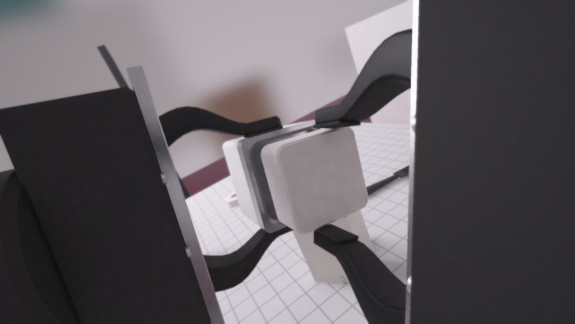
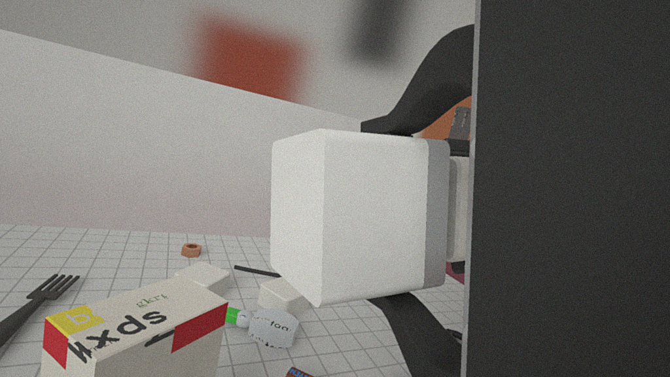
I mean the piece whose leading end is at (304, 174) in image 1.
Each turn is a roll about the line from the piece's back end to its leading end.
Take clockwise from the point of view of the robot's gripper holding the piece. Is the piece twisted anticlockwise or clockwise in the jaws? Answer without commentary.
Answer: Anticlockwise

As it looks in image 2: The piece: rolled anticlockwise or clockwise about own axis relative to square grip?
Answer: Clockwise

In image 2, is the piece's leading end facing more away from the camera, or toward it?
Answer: Toward
